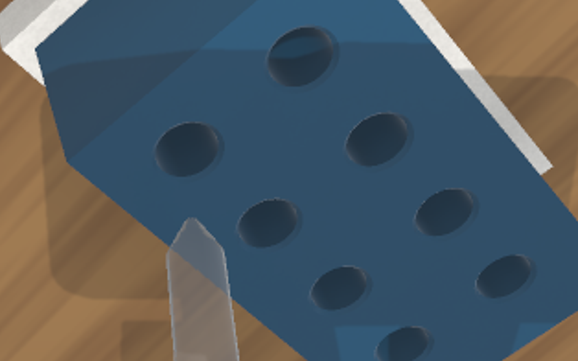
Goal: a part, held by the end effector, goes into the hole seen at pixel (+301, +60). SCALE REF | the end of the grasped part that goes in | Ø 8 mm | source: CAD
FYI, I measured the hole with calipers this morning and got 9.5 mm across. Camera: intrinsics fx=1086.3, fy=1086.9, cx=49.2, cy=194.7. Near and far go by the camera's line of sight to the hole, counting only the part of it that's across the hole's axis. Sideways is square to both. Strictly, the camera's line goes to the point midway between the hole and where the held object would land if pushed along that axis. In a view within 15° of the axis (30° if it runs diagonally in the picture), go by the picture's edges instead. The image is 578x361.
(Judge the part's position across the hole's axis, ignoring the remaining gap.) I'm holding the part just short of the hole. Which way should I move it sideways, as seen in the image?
Right.
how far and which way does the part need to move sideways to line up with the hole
24.3 mm right
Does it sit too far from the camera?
Yes.
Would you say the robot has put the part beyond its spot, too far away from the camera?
Yes
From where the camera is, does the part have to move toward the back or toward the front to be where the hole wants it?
front
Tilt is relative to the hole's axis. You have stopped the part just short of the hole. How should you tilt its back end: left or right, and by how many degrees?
Right, 10°
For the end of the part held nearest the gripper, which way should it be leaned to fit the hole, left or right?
right
